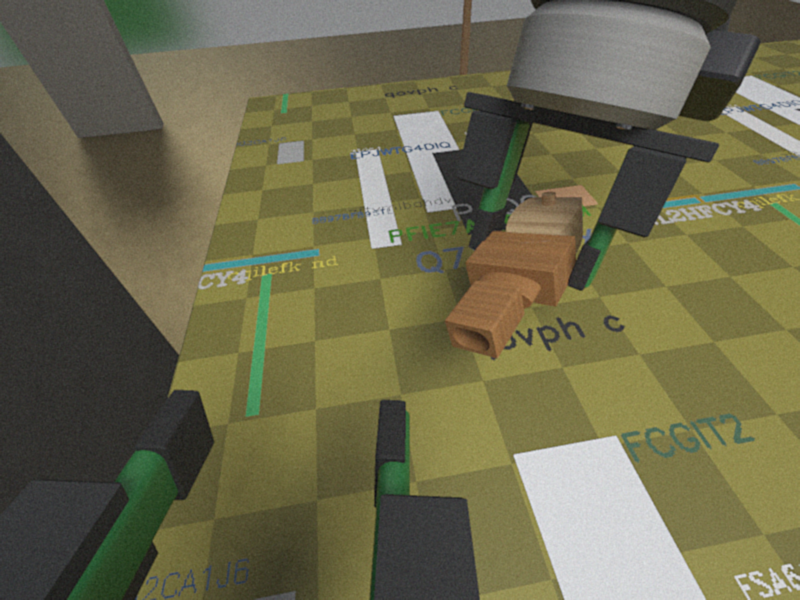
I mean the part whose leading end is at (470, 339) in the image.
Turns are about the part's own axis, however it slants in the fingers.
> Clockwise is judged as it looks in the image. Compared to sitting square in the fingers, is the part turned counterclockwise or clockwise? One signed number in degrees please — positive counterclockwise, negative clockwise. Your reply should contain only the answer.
+18
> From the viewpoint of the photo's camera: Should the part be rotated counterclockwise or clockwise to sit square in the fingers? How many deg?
clockwise, 18°
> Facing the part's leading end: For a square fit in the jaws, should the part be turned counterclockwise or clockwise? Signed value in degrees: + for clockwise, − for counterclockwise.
+18
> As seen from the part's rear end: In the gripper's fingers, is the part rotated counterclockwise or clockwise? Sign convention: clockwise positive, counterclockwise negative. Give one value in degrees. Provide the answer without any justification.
+18
